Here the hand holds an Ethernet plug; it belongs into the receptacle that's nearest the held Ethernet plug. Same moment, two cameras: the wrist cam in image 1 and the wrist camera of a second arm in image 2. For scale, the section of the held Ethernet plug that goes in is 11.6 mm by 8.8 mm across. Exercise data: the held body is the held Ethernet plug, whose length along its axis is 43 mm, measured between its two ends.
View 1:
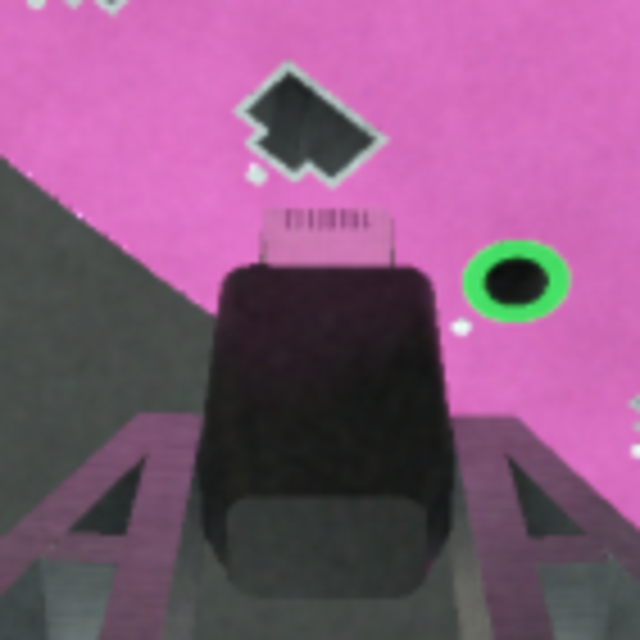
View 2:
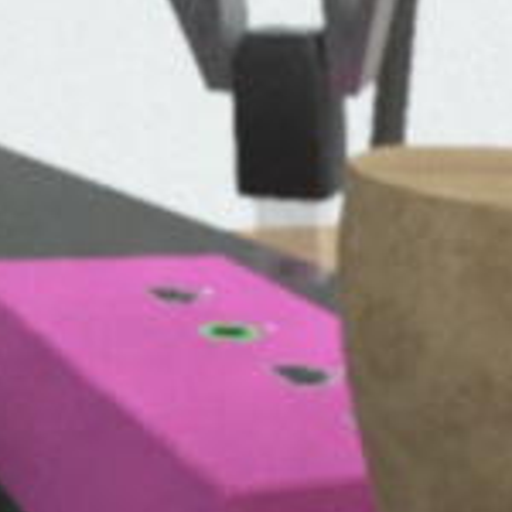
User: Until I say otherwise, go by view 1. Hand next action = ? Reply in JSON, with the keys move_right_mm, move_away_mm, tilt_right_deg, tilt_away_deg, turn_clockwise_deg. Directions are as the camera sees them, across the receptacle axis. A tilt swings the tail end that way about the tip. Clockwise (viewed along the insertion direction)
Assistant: {"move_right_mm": -3.2, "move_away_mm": -1.3, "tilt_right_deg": -4, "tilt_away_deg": 7, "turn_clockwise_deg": 42}
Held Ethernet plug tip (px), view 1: (327, 238)
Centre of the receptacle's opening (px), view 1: (310, 125)
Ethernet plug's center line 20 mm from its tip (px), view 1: (326, 360)
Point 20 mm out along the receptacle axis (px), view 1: (291, 241)
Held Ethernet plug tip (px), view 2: (295, 276)
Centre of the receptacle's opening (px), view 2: (299, 375)
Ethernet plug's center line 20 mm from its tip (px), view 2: (291, 164)
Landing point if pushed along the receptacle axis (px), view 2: (287, 370)
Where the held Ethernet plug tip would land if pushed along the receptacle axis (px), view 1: (340, 140)

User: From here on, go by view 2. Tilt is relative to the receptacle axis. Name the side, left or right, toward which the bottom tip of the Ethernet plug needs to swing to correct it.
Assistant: left

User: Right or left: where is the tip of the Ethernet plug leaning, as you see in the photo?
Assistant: right
